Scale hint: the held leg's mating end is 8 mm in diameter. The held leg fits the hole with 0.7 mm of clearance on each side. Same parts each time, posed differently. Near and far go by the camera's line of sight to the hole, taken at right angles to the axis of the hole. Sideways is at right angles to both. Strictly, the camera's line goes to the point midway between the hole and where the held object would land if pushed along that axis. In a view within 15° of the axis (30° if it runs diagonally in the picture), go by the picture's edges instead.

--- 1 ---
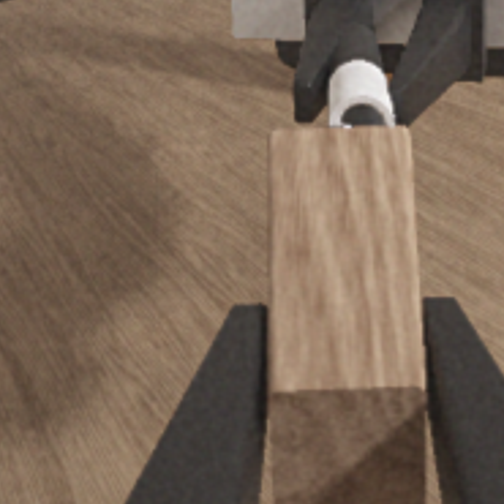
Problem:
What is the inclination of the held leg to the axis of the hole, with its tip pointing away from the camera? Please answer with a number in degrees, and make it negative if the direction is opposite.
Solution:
0
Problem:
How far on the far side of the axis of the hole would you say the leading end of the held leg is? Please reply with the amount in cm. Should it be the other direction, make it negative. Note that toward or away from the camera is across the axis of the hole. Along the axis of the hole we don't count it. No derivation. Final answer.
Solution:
0.00
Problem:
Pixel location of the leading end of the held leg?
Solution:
[339, 142]
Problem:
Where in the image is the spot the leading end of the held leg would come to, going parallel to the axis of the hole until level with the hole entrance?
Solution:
[338, 128]
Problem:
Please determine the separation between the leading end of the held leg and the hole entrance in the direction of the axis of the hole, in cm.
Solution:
0.70

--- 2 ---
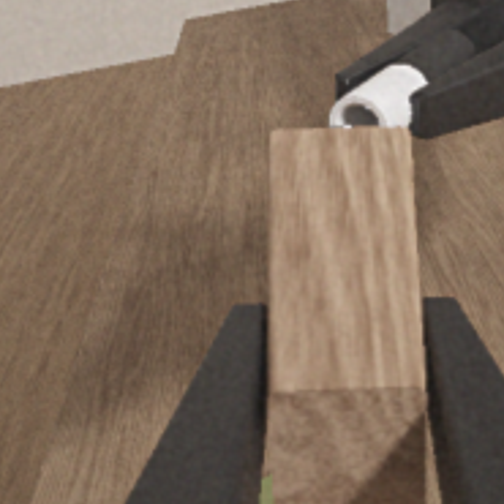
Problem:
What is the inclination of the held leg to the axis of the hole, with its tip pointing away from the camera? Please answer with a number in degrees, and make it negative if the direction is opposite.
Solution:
21
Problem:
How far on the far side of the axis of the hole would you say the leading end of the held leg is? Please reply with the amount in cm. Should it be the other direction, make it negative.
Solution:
0.00
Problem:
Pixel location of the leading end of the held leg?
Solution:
[339, 142]
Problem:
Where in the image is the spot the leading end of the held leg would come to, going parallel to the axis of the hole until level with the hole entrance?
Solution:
[358, 127]
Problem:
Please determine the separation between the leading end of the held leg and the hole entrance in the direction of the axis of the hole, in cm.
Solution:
0.87

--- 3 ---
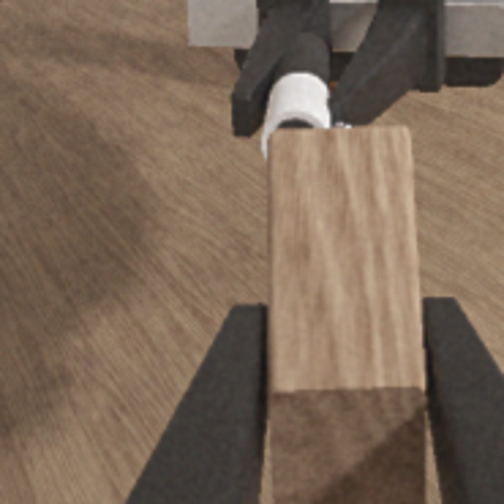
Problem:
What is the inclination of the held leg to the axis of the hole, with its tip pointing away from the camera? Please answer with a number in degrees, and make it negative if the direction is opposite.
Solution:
0
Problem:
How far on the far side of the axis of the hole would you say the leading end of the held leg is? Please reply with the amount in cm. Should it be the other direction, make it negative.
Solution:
-0.08
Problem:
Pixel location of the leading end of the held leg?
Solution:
[339, 142]
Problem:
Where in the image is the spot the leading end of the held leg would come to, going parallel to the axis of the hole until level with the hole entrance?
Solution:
[339, 140]
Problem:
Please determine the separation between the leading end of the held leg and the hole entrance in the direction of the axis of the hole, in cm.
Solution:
0.10

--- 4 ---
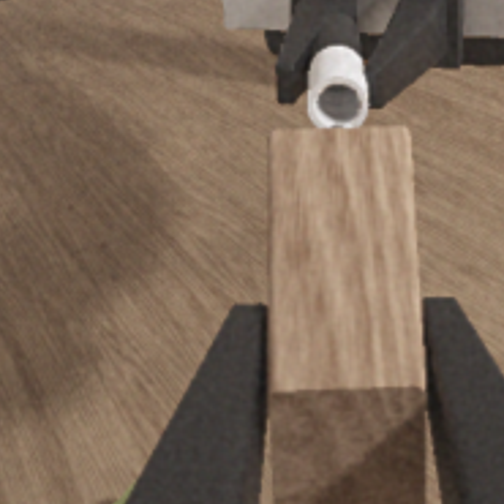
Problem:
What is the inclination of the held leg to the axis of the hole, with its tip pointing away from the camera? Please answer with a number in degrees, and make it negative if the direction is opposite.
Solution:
0
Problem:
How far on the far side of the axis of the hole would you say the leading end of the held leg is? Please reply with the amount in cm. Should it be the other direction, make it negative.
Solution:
0.00
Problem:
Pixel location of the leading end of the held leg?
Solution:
[339, 142]
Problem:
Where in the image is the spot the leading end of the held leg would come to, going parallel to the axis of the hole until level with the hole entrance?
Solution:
[337, 105]
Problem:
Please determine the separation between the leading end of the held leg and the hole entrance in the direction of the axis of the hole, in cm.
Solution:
2.03

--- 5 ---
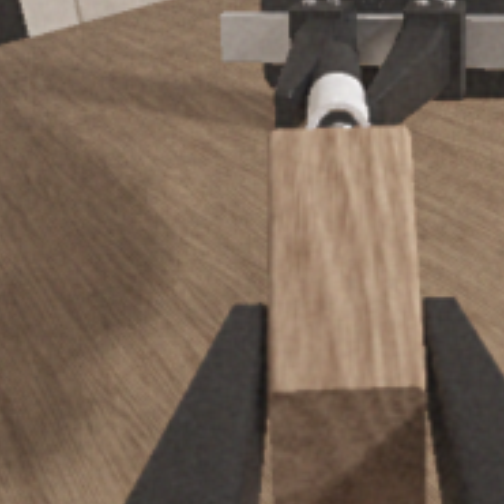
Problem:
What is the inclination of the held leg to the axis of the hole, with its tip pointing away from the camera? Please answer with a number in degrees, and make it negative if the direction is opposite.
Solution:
-3
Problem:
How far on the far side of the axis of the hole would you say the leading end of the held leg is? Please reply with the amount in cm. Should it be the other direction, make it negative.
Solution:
-0.28
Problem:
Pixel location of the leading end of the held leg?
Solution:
[339, 142]
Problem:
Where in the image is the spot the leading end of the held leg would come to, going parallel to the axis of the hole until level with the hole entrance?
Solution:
[338, 119]
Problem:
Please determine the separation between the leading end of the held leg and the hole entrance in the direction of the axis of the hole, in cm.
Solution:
1.42
